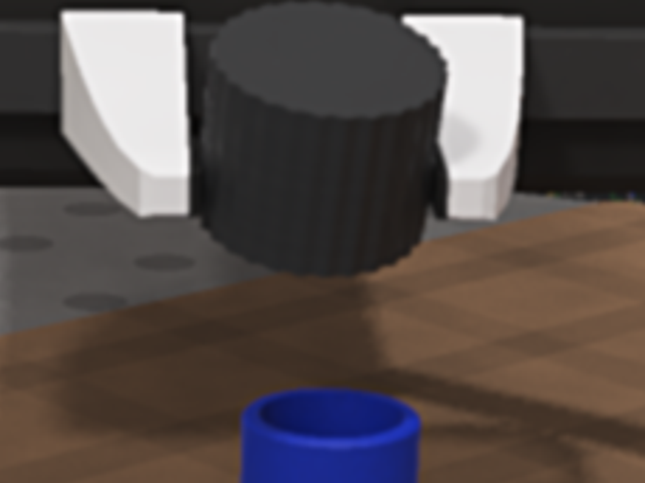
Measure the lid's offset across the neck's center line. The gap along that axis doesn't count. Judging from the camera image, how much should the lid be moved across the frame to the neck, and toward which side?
4 mm toward the right
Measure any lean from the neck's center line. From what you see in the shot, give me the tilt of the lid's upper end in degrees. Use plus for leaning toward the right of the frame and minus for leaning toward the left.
5°
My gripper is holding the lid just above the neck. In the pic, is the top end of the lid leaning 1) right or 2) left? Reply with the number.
1
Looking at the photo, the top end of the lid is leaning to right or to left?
right
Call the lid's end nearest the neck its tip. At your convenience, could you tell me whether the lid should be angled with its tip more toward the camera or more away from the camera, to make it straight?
Toward
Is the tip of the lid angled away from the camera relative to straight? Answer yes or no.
yes
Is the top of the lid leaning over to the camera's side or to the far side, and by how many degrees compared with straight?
To the camera's side, 17 degrees.
